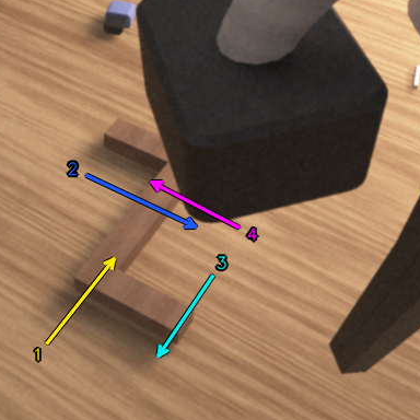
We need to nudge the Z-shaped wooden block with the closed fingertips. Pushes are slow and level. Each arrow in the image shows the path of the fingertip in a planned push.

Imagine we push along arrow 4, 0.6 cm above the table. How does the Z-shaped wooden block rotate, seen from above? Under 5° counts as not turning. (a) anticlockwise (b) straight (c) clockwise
a
